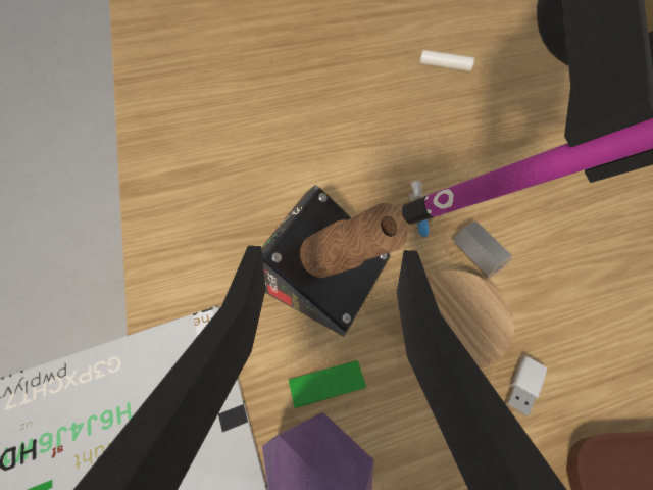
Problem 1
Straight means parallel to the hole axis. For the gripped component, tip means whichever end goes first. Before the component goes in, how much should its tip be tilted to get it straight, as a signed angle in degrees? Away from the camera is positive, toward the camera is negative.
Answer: +8°

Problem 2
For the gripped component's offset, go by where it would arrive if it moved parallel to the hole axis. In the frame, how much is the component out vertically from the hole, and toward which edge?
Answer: 2 mm, toward the top edge

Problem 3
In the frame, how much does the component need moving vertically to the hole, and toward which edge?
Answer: 2 mm, toward the bottom edge

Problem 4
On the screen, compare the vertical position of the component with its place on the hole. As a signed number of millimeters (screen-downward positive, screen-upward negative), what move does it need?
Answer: +2 mm

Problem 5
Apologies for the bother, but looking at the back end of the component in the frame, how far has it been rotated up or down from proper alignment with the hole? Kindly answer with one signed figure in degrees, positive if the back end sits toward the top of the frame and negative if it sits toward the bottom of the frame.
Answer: -4°

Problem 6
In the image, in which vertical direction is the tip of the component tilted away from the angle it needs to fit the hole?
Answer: Up

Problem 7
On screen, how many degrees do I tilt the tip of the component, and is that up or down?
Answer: 4°, down
